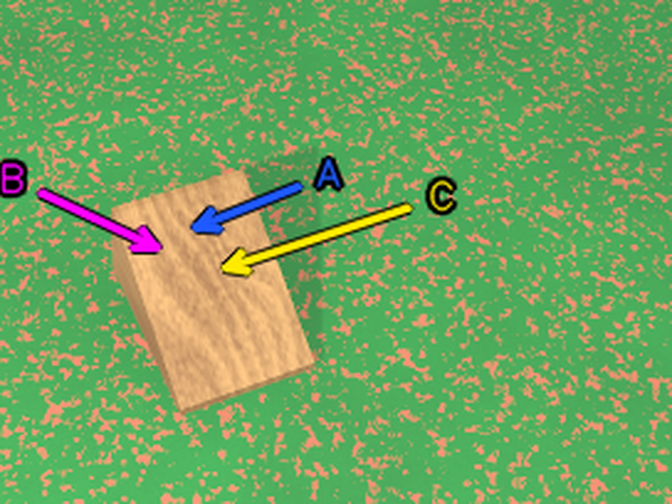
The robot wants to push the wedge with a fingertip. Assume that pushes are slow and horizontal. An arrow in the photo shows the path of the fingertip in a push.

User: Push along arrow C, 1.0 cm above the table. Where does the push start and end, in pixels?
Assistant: From (407, 208) to (226, 268)

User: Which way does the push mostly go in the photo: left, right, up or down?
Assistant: left

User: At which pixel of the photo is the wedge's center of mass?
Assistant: (201, 278)

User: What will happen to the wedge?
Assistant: It slides along with almost no turn.
